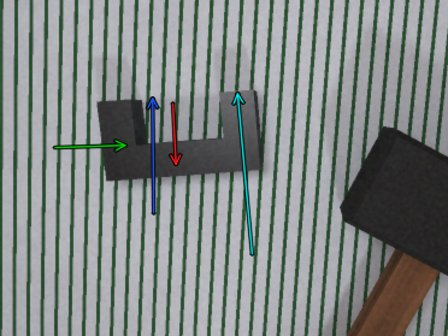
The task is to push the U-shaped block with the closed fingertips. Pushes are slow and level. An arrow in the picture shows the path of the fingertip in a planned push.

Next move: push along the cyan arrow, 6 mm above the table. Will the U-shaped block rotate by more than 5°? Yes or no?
Yes
